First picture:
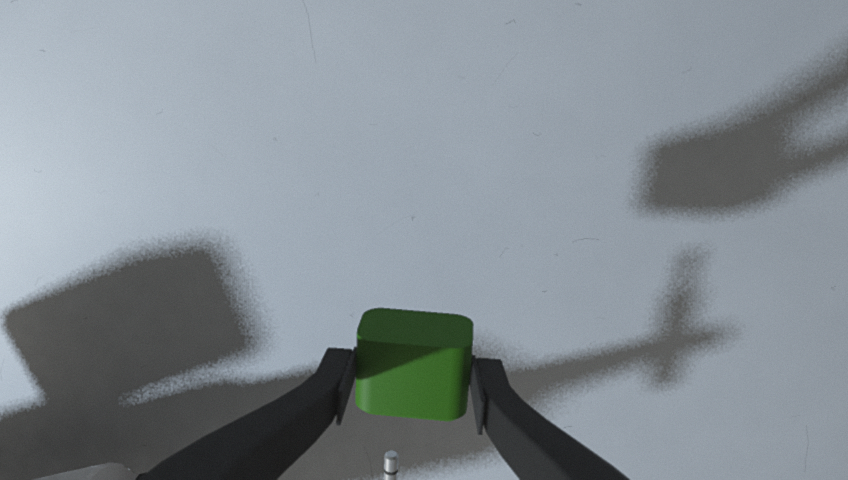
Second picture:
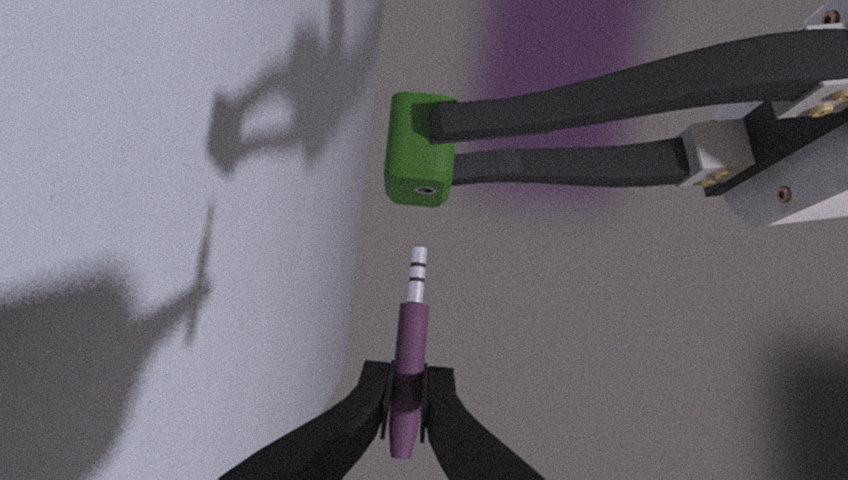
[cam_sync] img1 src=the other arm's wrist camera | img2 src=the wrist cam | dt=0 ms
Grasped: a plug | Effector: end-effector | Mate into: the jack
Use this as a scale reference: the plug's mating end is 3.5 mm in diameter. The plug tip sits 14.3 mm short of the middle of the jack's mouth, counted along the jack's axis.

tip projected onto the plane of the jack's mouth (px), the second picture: (425, 188)
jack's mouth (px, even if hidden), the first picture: (399, 405)
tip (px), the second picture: (420, 246)
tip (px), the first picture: (391, 453)
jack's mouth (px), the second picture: (425, 190)
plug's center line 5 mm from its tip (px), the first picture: (391, 470)
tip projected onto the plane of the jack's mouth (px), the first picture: (393, 405)
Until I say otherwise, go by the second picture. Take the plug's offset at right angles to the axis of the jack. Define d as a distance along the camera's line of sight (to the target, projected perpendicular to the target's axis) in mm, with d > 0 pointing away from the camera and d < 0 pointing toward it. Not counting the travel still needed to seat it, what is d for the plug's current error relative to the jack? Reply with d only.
-1.3
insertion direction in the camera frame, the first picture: [0.05, -0.93, -0.36]
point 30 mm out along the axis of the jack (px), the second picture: (414, 313)
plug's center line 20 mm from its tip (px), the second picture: (412, 330)
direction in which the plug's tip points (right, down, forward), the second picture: [0.09, -0.97, 0.23]
